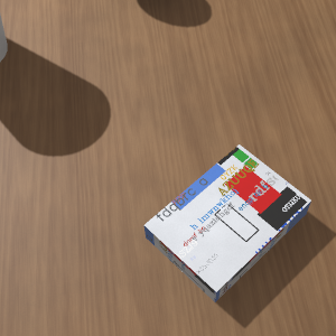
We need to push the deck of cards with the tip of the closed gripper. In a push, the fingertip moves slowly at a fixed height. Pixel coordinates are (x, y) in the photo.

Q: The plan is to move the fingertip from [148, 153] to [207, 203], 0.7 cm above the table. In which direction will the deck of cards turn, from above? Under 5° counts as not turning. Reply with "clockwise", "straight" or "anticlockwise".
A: straight
